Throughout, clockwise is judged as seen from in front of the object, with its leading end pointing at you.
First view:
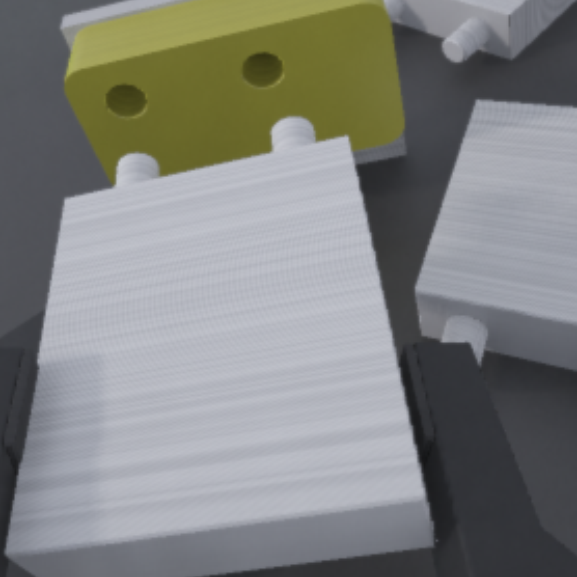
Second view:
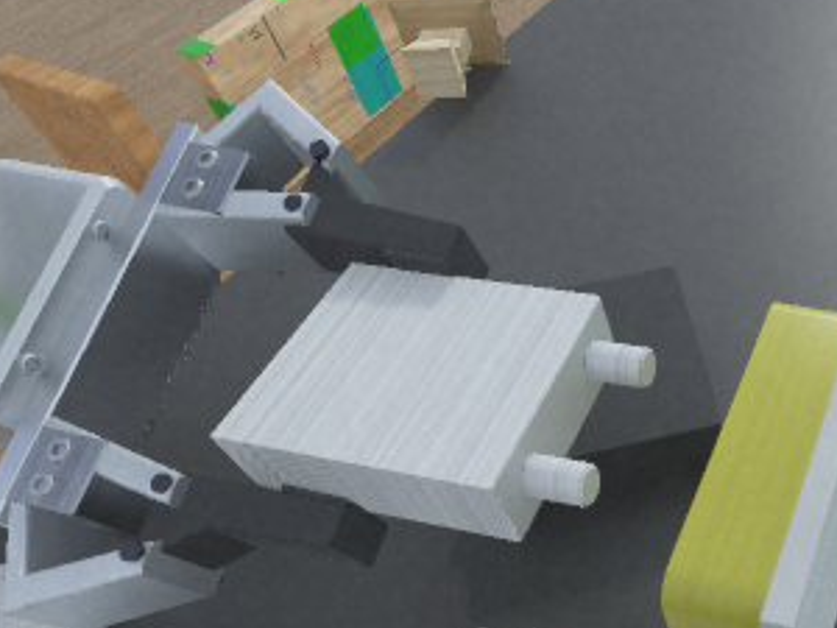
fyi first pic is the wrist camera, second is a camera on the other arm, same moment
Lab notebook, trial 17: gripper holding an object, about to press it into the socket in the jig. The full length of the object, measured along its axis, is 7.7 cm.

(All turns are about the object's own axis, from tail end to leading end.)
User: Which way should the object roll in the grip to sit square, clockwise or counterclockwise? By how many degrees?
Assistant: Counterclockwise, 16 degrees
